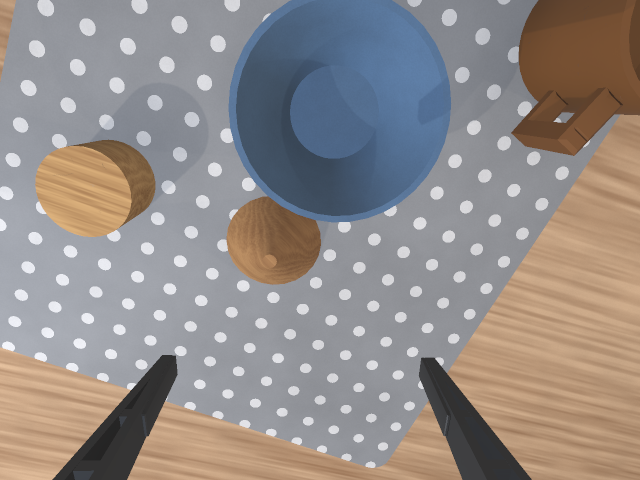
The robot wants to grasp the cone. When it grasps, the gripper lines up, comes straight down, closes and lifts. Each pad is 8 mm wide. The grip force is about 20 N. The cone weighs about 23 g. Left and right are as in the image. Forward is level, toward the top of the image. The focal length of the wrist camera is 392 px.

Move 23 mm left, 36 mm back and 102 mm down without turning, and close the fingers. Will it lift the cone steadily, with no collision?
No.
